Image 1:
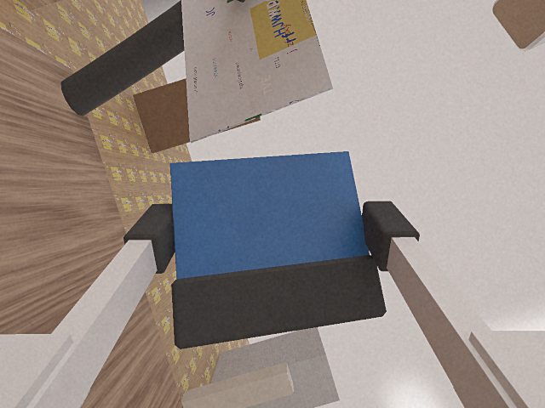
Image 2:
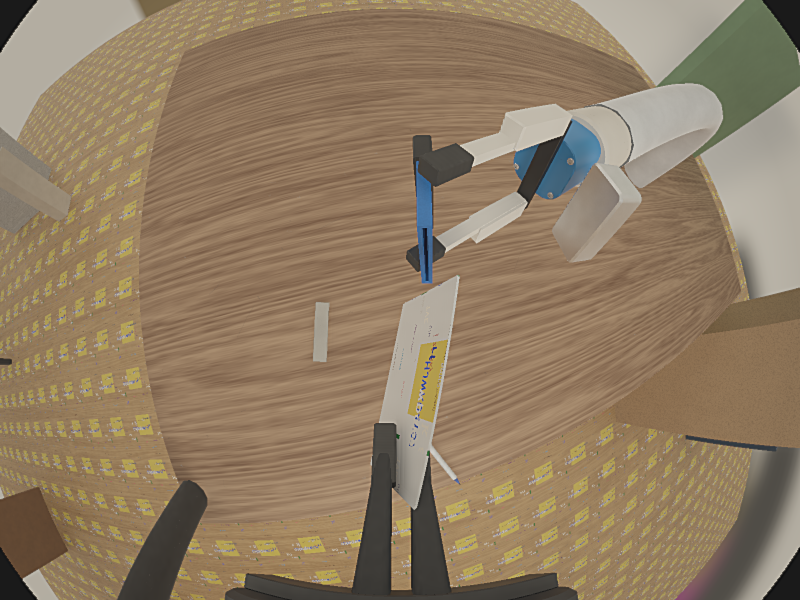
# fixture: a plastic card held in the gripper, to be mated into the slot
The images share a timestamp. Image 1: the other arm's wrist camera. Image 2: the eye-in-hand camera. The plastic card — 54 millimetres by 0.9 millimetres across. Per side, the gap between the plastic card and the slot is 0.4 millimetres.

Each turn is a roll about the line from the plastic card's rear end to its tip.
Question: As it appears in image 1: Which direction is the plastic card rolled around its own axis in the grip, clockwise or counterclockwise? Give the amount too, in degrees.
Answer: counterclockwise, 22°
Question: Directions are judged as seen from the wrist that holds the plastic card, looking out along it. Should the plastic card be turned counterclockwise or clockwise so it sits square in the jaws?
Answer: counterclockwise
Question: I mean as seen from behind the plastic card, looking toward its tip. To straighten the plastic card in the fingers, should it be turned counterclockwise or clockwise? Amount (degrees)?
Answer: counterclockwise, 22°
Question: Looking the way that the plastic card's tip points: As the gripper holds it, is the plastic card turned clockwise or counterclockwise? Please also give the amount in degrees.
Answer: clockwise, 22°
